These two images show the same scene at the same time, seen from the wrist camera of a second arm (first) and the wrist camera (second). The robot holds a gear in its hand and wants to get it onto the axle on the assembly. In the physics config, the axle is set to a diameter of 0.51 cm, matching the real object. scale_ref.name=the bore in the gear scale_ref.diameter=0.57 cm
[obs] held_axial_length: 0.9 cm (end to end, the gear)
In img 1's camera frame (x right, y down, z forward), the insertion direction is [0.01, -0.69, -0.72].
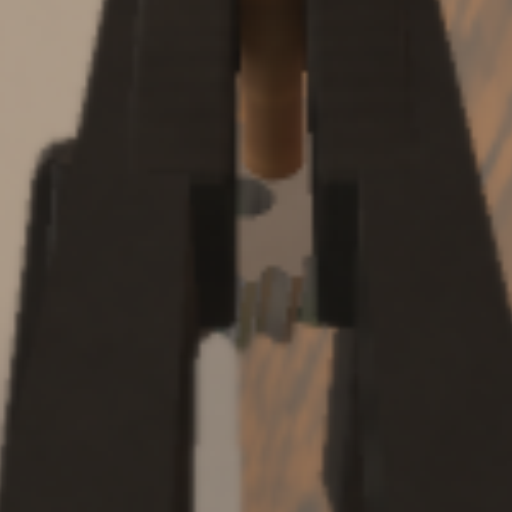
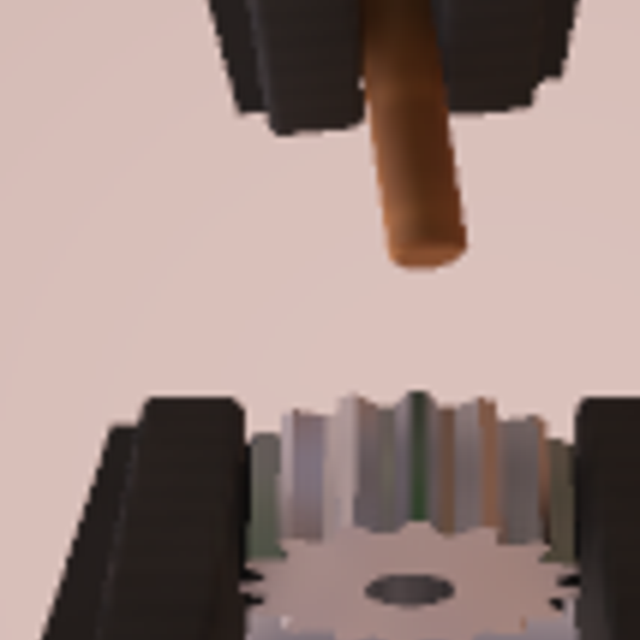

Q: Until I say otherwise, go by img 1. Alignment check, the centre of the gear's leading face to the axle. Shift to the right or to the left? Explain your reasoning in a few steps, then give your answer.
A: Leading end at [243, 196], axle at [274, 159]
Gap along the axis ≈ 12.2 mm
Pushed straight on, it lands at [240, 109]
Its miss has a component of 32.5 px to the left
Scale that way ≈ 11.79 px/mm
Offset = 32.5 / 11.79 = 2.8 mm
Answer: right
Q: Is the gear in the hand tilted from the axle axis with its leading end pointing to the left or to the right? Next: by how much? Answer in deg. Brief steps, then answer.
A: Leading end at [243, 196]
10 mm back along its center line: [232, 275]
If it were straight, that would be at [246, 260]
The difference has a component of 13.9 px to the left
At about 10.47 px/mm, that's 13.9 / 10.47 = 1.3 mm
Its back end leans asin(1.3 / 10) = 7° that way, so its leading end points to the right
Answer: 7° right
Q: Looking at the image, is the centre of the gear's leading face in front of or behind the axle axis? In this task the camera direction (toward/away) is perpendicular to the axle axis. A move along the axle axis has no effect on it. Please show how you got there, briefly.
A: Img 1: leading end at [243, 196], axle at [274, 159]
Img 2: leading end at [409, 468], axle at [429, 257]
Let g be the gap along the axis, d the offset away from img 1's camera, and s the offset to the right in img 1
s ≈ -2.8 mm
In img 1 it looks 3.3 mm out along the axis: 0.63 g - 0.78 d - 0.01 s = 3.3
In img 2 it looks 13.3 mm out along the axis: 0.94 g + 0.35 d + 0.03 s = 13.3
Solving: g = 12.1 mm, d = 5.6 mm
Answer: behind
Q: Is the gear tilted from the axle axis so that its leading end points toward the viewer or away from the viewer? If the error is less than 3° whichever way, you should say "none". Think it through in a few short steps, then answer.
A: Leading end at [243, 196]
10 mm back along its center line: [232, 275]
If it were straight, that would be at [246, 260]
The difference has a component of 16.5 px toward the viewer
At about 8.66 px/mm, that's 16.5 / 8.66 = 1.9 mm
Its back end leans asin(1.9 / 10) = 11° that way, so its leading end points away from the viewer
Answer: away
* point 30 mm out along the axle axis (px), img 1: [277, 353]
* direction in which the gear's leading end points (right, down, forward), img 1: [0.13, -0.81, -0.57]
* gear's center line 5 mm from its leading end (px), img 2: [409, 539]
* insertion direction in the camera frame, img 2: [-0.14, -0.97, 0.21]
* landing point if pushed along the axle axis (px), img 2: [385, 292]
